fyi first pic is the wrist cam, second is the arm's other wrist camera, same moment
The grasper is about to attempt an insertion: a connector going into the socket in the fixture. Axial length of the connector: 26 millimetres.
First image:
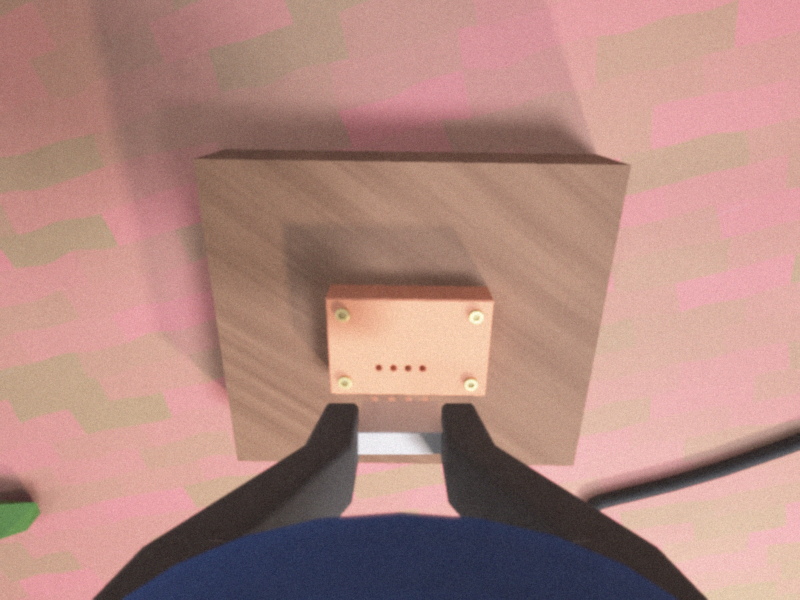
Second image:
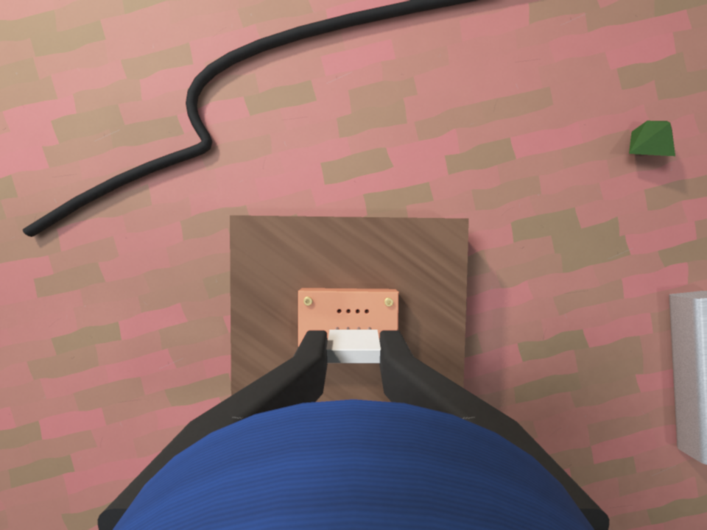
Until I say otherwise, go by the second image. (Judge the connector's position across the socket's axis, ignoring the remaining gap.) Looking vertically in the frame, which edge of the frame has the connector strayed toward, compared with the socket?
The bottom edge
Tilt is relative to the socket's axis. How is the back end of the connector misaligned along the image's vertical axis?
Tilted down
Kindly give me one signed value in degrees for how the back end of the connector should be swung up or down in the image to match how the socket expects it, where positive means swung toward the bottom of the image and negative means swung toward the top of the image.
-10.0°
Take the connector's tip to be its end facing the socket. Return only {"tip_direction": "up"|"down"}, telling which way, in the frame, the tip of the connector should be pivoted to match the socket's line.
{"tip_direction": "down"}
